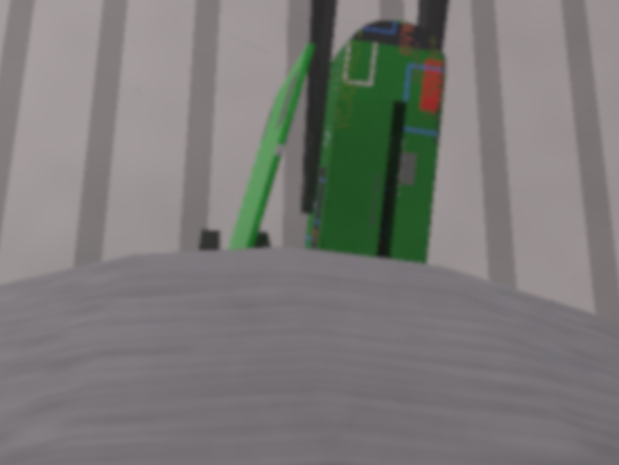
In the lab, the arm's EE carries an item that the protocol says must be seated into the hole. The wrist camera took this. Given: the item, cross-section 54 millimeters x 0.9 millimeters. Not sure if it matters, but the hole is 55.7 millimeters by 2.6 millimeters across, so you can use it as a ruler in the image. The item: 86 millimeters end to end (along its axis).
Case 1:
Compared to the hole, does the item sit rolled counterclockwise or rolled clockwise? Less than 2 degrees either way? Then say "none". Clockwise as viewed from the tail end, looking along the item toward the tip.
clockwise
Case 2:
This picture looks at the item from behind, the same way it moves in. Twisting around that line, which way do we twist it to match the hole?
Counterclockwise.
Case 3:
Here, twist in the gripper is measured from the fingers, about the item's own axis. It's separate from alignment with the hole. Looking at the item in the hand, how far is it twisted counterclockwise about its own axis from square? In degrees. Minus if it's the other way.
-15.2
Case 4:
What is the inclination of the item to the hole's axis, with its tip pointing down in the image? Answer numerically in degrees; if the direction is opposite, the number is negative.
0.0
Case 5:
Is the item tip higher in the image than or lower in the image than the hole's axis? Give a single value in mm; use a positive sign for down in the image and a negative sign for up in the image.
-1.9
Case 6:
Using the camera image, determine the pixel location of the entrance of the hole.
(384, 248)
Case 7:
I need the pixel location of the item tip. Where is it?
(233, 238)
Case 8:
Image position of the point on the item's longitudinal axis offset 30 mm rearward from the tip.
(235, 245)
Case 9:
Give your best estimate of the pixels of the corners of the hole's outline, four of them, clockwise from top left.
(393, 99), (407, 101), (374, 405), (359, 403)
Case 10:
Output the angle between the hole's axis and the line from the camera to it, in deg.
8.4 degrees
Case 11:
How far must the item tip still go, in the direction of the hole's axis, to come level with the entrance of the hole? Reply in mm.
Unclear when looking along the axis: probably 0 to 21 mm. A side view would help.
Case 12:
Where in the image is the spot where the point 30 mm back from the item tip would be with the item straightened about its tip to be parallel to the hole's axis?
(235, 245)
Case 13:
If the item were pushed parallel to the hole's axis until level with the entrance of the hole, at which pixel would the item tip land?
(233, 237)
